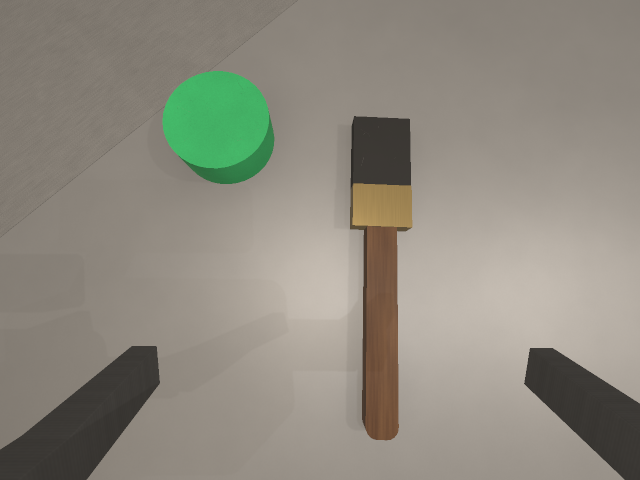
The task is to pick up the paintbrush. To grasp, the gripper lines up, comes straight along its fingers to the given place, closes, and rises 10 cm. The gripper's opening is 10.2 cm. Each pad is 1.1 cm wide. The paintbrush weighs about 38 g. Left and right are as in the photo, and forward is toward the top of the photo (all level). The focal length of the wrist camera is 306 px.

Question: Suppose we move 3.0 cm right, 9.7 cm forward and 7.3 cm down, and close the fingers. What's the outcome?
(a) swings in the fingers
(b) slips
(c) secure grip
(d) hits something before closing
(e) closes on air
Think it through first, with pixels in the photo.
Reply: Open fingertips: (291, 151) and (470, 156)
Their height above the table: 2.9 cm
Way in: clear.
Between the pads: nothing. They close 1.6 cm short of it.
Answer: e

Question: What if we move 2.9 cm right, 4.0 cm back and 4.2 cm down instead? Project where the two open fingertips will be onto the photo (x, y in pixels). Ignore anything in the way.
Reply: (278, 446) and (536, 445)

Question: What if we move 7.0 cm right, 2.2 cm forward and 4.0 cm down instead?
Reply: (379, 285) and (616, 288)
